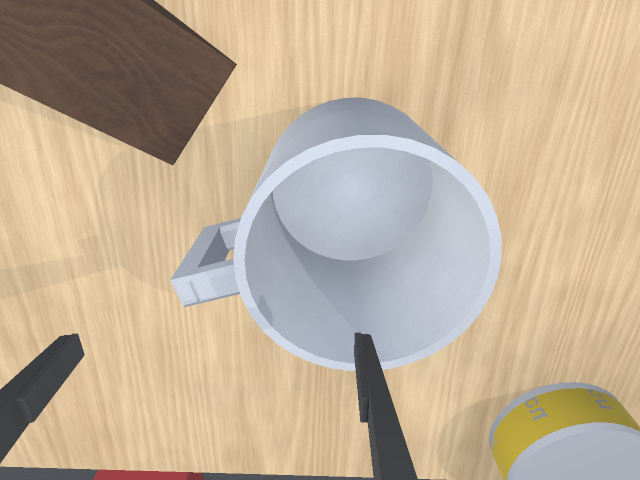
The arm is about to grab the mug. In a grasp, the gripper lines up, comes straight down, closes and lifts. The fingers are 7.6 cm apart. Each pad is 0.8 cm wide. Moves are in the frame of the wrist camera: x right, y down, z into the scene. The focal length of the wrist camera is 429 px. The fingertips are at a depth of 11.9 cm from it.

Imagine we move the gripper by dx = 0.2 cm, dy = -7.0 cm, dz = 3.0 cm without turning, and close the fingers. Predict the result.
A finger hits the mug on the way in.

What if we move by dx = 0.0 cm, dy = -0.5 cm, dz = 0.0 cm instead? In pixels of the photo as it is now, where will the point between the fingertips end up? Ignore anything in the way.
[217, 324]

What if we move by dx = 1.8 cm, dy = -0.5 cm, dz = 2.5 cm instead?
[289, 310]

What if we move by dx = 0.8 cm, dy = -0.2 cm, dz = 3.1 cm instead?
[260, 316]

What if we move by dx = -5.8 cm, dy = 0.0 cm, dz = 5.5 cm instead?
[108, 310]

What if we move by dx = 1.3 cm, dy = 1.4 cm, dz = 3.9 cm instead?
[277, 355]

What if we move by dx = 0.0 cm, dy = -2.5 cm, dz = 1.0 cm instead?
[225, 254]

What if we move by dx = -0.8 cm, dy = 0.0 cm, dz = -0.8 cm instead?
[178, 351]
